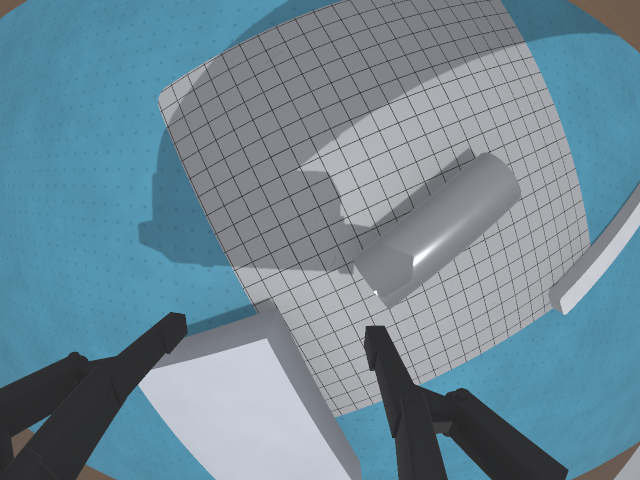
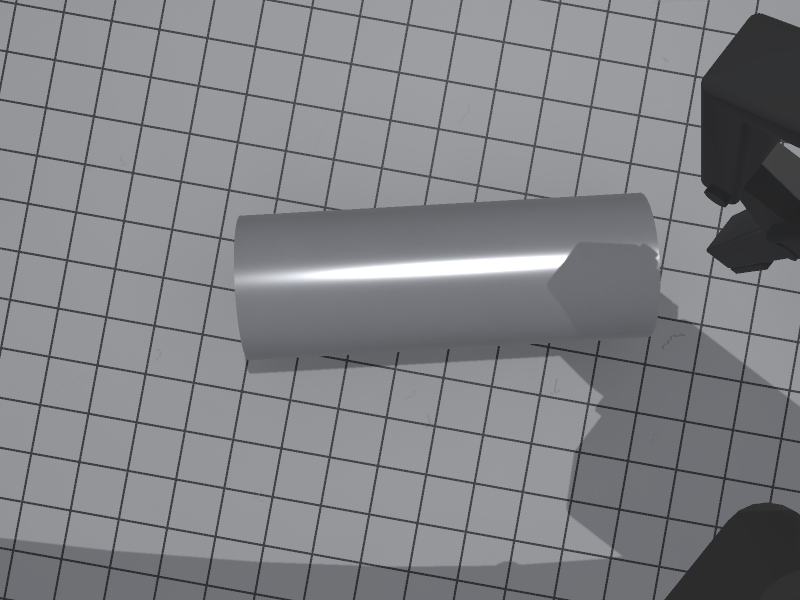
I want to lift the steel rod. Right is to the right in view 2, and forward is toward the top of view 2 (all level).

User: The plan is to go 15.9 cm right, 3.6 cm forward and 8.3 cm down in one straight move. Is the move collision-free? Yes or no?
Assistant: No
